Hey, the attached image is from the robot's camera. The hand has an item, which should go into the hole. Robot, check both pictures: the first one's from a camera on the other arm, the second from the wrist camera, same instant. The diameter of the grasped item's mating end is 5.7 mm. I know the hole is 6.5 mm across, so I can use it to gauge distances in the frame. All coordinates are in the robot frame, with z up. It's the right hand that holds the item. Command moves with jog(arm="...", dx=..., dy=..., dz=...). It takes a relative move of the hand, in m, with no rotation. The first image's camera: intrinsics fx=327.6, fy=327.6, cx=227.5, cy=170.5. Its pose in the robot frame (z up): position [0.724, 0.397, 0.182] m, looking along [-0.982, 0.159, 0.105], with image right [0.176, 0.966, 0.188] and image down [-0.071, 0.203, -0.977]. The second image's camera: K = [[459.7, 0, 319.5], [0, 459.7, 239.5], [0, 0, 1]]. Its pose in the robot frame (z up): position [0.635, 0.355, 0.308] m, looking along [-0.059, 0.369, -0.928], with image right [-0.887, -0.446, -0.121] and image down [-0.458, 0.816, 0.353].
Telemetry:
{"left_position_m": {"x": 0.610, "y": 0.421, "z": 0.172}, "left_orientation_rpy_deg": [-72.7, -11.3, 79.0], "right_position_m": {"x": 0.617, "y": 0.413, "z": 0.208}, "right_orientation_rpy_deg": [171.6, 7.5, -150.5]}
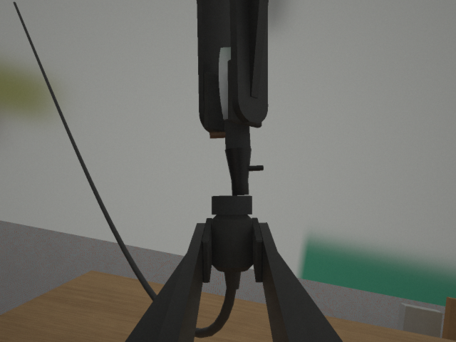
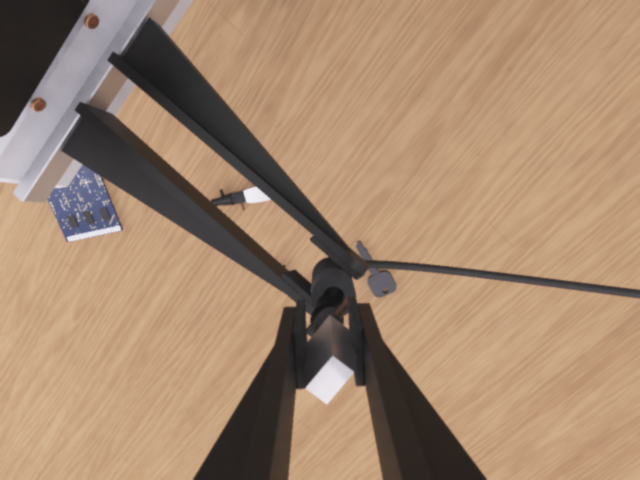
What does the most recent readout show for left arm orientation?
[-72.7, -11.3, 79.0]
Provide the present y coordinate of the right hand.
0.413
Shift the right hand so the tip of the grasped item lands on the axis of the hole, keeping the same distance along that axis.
jog(arm="right", dx=-0.001, dy=-0.003, dz=-0.001)
